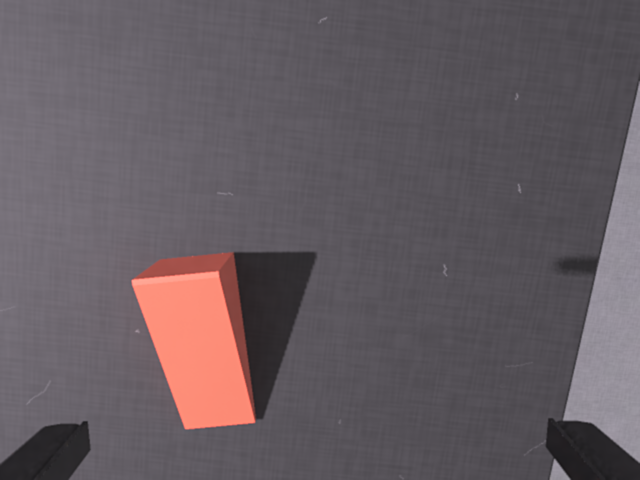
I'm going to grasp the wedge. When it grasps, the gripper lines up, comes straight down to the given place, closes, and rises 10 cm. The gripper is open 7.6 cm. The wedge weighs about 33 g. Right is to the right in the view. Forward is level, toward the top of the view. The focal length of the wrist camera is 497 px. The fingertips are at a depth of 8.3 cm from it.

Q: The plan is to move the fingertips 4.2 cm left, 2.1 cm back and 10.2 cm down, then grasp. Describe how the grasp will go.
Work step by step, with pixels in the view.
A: Open fingertips: (104, 329) and (307, 328)
Their height above the table: 1.6 cm
Way in: clear.
The fingers overlap it by 0.7 cm from their tips.
Width at the pads: 2.9 cm
Once gripped, the pads press on it head-on.
Weight: about 33 g
Center of mass: (200, 327), 0.2 cm horizontally from the middle of where it's gripped
The pads can hold that.
Answer: It's held firmly, and lifts cleanly.
